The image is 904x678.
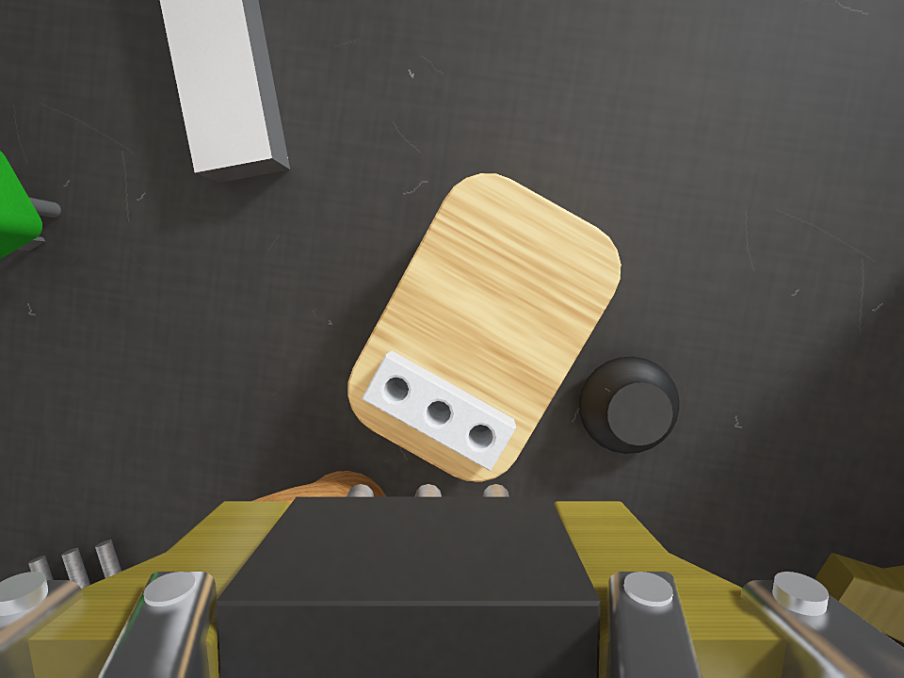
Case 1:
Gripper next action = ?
Tilt the held pin connector's rear end 3 deg left, pivoting on its leading end. Roll it 29 deg clockwise, as seen from its rear end. Shift the held pin connector 2.7 mm left and 5.7 mm to the near side. Then push it straight in.

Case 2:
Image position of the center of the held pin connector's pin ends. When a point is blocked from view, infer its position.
(428, 497)

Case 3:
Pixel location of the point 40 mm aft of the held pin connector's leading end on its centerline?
(411, 643)

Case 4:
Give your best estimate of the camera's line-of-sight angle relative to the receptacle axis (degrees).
14 deg

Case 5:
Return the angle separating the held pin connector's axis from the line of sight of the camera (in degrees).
21 deg

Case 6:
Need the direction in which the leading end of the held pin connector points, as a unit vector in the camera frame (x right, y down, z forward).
[0.00, -0.08, 1.00]

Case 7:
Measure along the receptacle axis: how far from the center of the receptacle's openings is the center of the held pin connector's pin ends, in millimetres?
Unclear from nearly end-on: roughly 31 to 45 mm. A look from the side would settle it.

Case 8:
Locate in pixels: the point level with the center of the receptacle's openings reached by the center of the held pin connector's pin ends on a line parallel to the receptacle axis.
(442, 438)

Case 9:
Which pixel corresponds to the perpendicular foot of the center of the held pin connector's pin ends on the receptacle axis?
(421, 463)

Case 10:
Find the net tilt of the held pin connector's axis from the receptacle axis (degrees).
3 deg
